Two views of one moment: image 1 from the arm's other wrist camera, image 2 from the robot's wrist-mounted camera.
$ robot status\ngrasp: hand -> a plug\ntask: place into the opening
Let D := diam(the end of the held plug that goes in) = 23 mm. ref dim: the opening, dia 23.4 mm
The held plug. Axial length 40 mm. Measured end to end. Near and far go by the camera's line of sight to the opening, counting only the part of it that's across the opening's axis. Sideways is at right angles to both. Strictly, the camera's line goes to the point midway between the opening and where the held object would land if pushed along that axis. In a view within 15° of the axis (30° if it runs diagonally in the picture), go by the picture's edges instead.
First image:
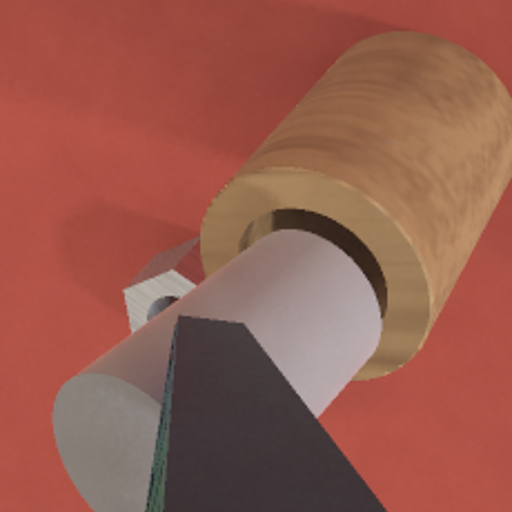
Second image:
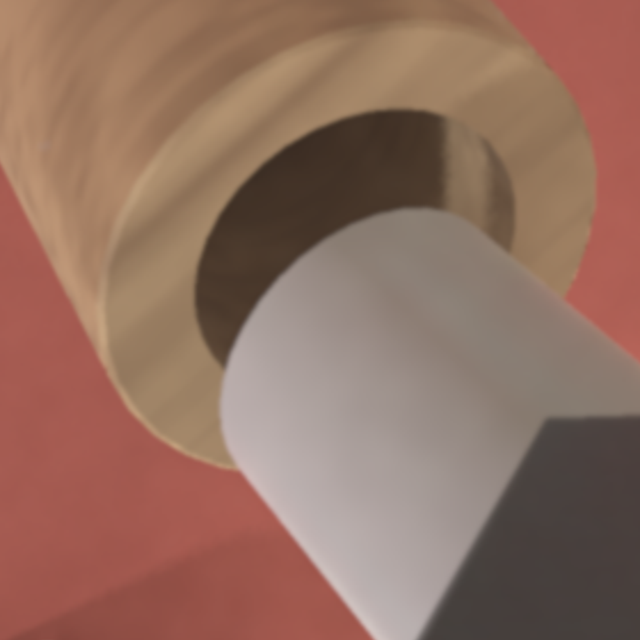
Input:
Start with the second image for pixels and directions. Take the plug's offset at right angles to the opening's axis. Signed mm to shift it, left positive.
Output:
-3.1 mm
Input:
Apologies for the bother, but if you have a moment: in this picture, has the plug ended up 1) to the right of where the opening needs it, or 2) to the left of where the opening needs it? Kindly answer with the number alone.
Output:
2
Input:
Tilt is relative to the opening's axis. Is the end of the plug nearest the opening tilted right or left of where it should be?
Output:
left
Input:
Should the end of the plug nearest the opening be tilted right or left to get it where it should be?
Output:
right
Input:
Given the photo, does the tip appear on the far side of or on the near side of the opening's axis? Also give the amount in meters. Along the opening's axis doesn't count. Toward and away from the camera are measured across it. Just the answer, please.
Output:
far side, 0.0014 m
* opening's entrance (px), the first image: (310, 278)
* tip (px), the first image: (310, 300)
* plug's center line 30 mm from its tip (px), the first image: (181, 420)
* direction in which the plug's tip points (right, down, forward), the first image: [0.61, -0.34, 0.71]
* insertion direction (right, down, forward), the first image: [0.48, -0.41, 0.77]
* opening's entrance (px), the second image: (359, 257)
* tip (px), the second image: (368, 354)
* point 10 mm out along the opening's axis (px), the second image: (418, 344)
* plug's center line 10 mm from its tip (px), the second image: (451, 439)
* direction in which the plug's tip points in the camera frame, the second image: [-0.58, -0.40, 0.71]
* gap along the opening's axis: 0.0068 m
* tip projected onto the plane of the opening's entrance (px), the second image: (330, 296)
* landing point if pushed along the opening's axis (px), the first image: (329, 273)
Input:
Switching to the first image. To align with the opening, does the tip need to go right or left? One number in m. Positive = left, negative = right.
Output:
0.0018
